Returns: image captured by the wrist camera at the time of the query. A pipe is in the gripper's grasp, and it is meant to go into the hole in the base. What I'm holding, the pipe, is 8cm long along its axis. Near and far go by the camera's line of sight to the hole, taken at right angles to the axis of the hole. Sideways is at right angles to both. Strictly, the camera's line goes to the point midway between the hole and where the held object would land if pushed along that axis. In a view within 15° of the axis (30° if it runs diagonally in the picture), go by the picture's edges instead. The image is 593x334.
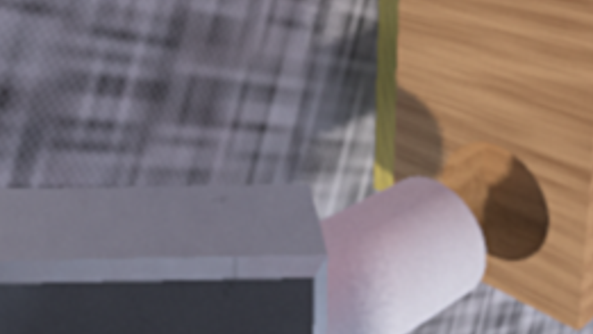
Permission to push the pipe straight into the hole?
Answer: Yes. It's lined up and straight, so slide it straight in.

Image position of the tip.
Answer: (433, 235)

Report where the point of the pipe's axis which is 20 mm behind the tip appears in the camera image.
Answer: (342, 287)

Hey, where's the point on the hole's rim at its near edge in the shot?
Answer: (535, 177)

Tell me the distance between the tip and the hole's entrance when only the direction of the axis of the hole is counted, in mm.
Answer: 15.6 mm

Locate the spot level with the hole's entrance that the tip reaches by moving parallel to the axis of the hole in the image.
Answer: (493, 201)

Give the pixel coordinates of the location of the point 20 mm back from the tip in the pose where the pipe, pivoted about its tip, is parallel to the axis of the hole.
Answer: (342, 287)
